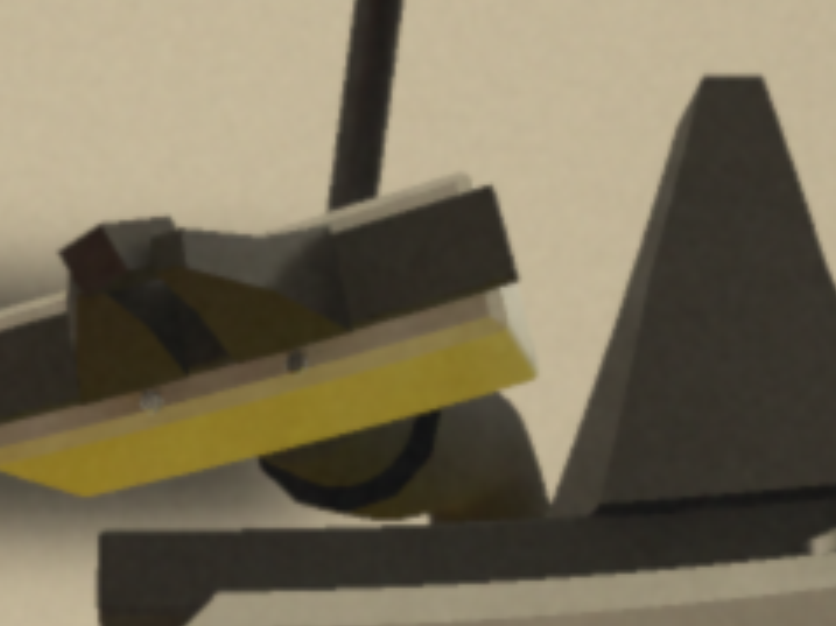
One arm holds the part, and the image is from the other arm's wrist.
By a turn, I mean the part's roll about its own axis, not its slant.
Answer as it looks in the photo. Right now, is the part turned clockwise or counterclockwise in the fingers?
counterclockwise
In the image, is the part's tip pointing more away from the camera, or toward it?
toward
